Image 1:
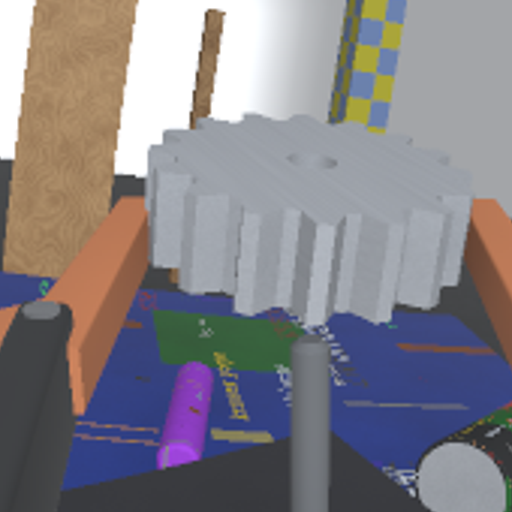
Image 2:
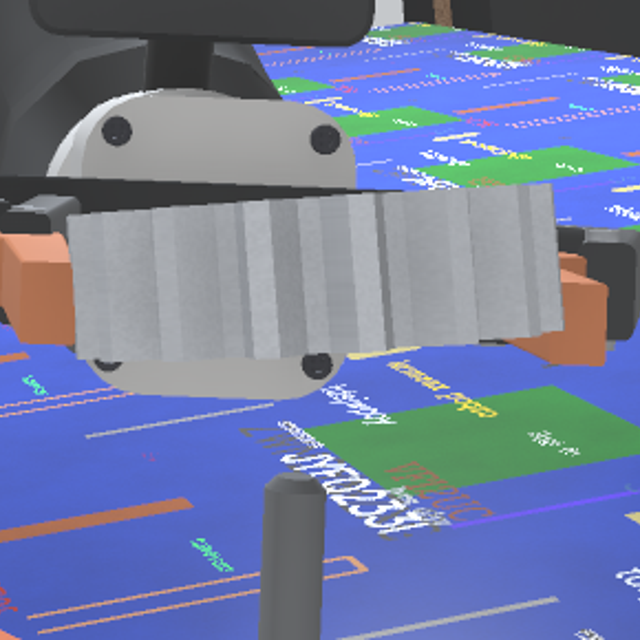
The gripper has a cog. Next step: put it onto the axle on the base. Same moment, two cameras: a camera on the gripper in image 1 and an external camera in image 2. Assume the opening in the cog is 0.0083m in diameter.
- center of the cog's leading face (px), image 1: (302, 248)
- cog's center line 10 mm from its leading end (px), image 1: (308, 194)
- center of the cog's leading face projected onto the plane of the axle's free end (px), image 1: (302, 332)
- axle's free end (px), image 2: (295, 476)
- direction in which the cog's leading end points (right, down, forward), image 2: [0.07, 0.99, -0.09]
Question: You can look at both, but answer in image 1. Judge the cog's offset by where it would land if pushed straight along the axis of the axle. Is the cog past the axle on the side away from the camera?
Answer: Yes
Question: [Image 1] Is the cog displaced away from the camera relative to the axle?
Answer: Yes
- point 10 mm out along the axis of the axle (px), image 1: (310, 286)
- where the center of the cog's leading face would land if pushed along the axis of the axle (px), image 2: (311, 481)
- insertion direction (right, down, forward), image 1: [0.00, 0.99, 0.15]
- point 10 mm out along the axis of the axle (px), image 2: (299, 389)
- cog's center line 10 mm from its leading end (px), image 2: (310, 253)
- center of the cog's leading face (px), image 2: (317, 342)
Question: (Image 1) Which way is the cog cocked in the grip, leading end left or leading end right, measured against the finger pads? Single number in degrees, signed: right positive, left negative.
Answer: -6
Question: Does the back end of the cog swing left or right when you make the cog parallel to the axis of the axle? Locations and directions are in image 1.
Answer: left
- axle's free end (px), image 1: (310, 339)
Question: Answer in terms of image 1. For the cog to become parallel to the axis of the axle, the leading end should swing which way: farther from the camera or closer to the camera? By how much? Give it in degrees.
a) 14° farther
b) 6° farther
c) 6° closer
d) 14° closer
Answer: c
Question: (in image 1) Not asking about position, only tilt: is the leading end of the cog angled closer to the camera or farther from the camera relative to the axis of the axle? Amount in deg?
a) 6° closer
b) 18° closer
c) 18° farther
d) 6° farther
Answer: d
